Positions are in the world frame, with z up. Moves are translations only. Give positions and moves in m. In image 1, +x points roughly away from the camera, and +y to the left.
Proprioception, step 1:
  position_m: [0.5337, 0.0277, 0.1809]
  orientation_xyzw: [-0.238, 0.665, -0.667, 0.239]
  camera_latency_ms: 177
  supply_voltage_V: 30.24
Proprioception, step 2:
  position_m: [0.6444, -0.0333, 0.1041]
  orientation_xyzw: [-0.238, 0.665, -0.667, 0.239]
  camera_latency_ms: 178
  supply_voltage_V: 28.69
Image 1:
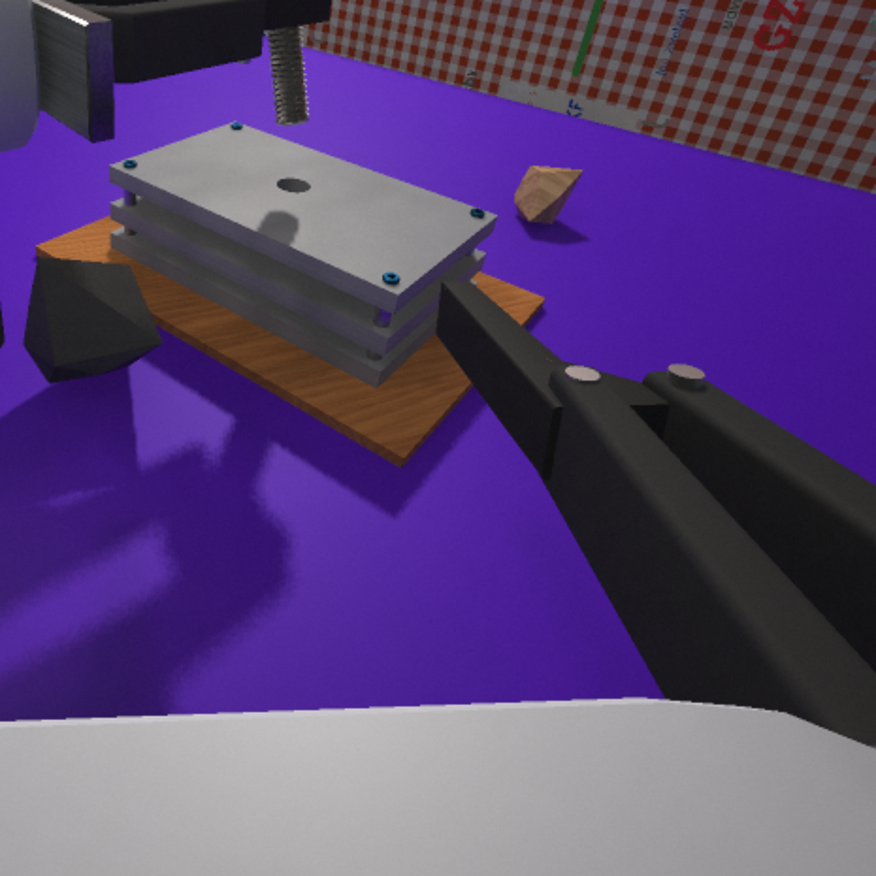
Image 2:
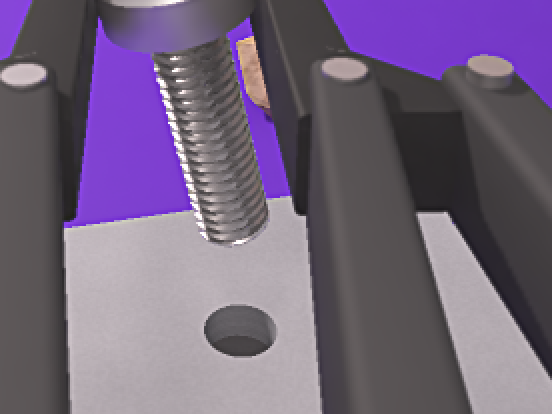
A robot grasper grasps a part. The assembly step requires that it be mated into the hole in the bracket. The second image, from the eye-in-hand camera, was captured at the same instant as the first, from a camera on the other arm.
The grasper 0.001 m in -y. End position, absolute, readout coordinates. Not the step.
[0.6444, -0.0343, 0.1041]
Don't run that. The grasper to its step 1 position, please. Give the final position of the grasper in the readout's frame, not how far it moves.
[0.5337, 0.0277, 0.1809]
